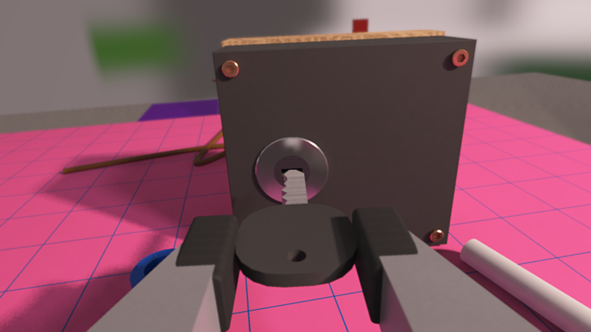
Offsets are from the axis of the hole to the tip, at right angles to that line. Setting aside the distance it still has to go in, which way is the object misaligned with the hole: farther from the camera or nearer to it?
Nearer

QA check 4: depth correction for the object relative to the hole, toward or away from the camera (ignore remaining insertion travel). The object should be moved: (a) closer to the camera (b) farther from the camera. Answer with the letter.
b

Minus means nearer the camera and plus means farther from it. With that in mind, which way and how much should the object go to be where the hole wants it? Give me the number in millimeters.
+5 mm
